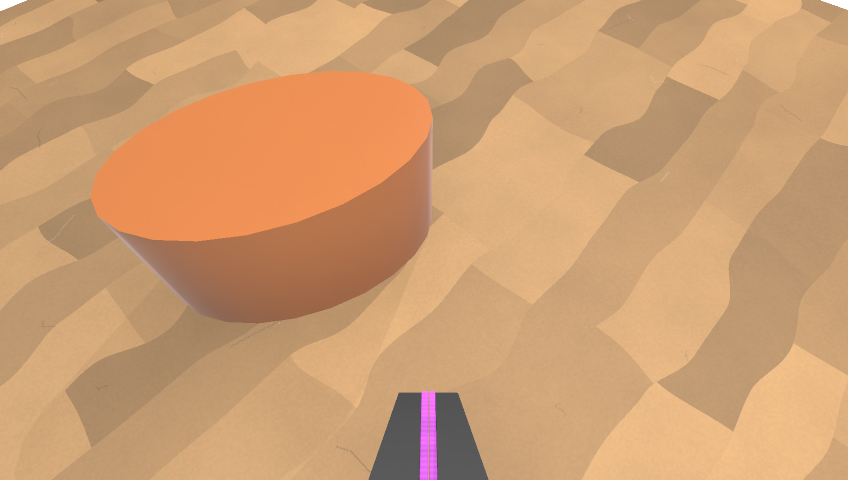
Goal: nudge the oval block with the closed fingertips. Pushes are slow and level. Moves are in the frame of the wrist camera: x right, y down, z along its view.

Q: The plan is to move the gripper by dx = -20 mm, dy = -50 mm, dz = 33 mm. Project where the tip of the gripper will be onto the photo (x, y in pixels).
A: (361, 196)

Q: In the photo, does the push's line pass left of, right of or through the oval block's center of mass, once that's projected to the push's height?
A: Right of it

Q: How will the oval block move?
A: It slides, and turns counterclockwise by about 35° (seen from above).

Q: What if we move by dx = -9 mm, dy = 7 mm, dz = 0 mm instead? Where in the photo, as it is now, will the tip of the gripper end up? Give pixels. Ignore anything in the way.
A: (390, 431)
